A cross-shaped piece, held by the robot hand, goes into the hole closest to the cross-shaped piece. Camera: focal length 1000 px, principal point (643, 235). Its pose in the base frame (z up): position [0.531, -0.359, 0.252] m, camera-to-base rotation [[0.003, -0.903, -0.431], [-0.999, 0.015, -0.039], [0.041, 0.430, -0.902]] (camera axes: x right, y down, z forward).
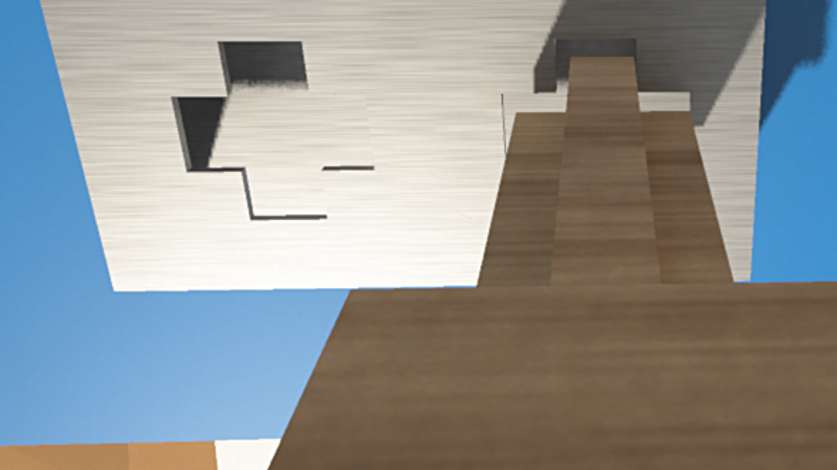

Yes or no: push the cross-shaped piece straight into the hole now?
Yes. It's lined up and straight, so slide it straight in.
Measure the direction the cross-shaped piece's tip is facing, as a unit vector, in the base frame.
[0.00, 0.00, -1.00]
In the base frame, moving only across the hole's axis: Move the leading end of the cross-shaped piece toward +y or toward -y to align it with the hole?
+y
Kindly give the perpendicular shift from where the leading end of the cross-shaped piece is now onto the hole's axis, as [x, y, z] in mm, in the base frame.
[0.0, 1.0, 0.0]
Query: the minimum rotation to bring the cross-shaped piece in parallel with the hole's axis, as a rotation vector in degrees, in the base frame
[0, 0, 0]
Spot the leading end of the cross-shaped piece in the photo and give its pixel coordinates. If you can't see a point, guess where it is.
(603, 138)
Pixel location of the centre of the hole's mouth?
(597, 130)
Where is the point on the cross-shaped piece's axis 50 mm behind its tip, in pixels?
(605, 284)
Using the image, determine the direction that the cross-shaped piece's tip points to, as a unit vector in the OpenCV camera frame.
[-0.04, -0.43, 0.90]
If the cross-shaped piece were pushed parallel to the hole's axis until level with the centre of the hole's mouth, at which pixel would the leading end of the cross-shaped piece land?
(603, 130)
